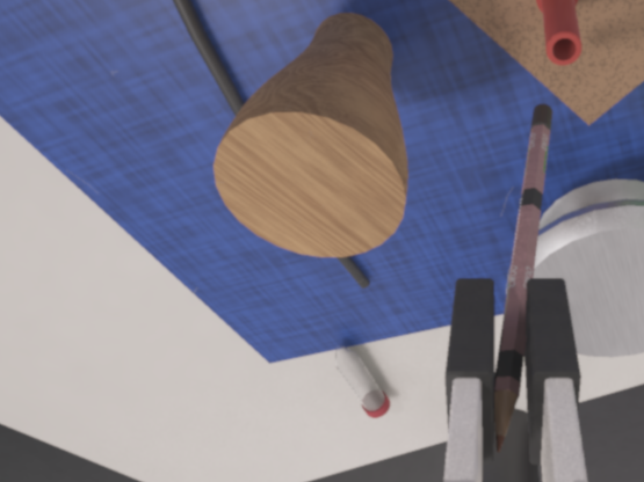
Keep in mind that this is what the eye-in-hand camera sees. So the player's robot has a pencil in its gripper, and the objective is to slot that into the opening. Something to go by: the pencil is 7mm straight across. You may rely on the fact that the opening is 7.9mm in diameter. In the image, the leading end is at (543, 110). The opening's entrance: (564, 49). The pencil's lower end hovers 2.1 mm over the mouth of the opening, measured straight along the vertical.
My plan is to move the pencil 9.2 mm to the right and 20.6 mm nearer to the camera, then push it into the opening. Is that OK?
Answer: No. Tilt the pencil's tail end 7° to the right, pivoting on its leading end. Then make that move, and push it straight in.
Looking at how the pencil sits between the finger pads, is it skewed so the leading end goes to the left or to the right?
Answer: right
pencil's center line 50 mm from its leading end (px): (530, 204)
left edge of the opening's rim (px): (552, 51)
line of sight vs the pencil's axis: 33°
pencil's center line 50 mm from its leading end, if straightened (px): (550, 204)
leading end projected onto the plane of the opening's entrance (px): (542, 107)
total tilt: 7°
